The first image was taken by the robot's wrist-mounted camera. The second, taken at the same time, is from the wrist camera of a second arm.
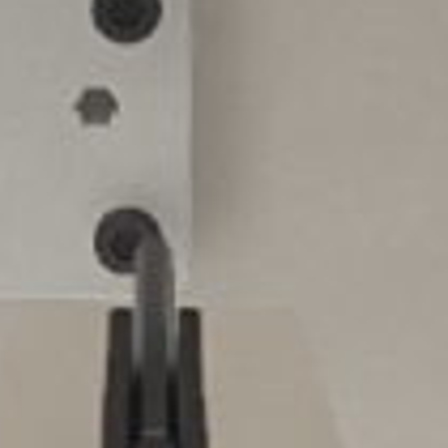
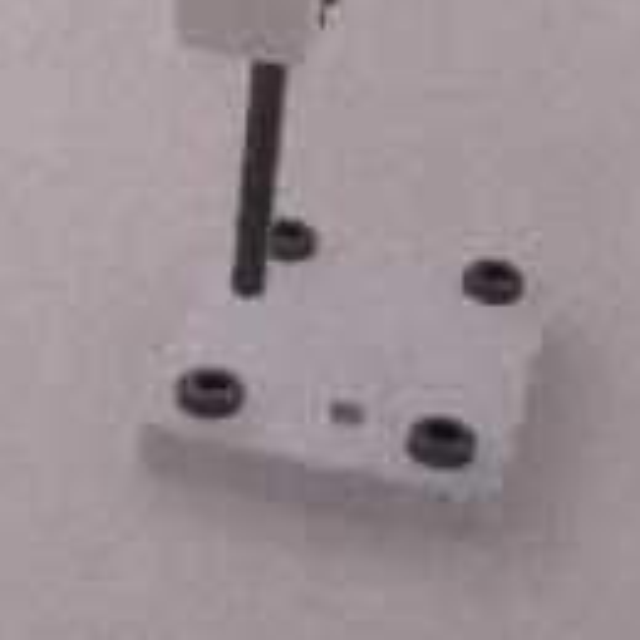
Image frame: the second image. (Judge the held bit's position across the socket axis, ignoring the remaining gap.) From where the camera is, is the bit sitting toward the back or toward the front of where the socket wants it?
front
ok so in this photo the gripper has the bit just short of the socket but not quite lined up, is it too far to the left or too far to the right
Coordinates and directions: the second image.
too far to the left
